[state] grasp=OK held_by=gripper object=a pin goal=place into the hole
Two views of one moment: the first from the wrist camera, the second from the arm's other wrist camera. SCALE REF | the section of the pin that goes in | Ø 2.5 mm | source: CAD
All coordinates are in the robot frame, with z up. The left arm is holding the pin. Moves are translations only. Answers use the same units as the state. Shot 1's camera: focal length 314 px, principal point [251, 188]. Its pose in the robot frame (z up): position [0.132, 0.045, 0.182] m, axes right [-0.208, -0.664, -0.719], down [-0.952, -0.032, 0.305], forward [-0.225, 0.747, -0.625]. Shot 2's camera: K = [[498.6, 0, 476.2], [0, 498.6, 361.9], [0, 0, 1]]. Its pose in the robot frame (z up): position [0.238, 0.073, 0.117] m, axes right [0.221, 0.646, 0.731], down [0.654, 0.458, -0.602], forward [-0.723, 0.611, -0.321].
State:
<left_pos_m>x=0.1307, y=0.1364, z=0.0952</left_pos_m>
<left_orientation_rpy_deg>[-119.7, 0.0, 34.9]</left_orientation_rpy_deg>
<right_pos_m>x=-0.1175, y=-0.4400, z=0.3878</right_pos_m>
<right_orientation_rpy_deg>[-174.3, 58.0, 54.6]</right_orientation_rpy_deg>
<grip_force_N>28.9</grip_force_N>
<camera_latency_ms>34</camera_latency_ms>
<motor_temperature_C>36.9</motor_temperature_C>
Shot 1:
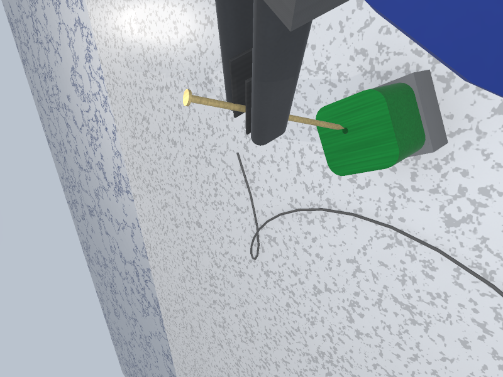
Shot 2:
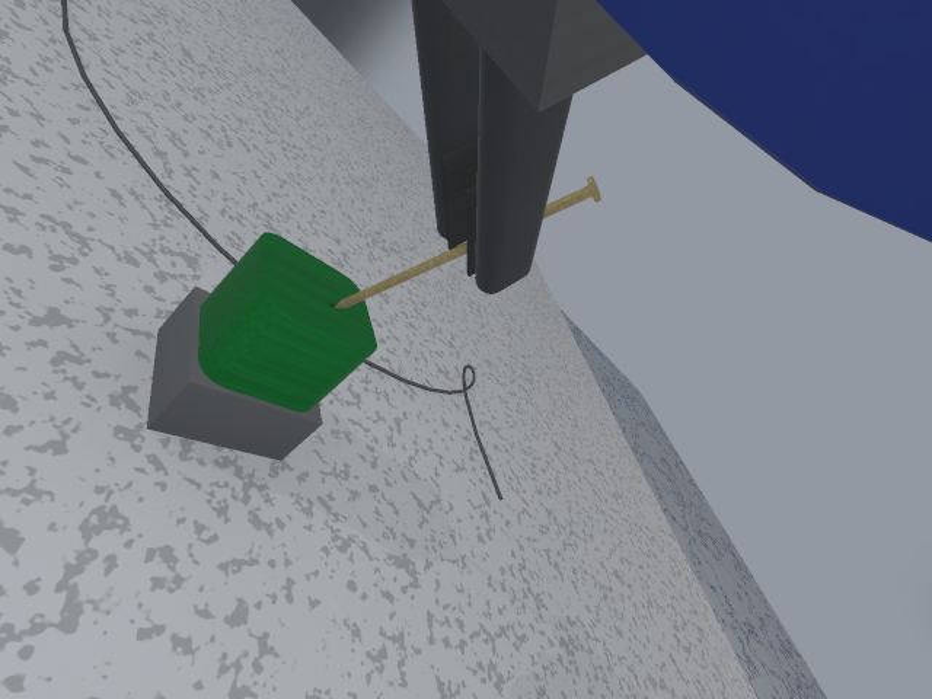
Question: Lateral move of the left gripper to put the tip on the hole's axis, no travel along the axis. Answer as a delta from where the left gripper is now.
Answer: x=-0.0013, y=-0.0002, z=0.0000
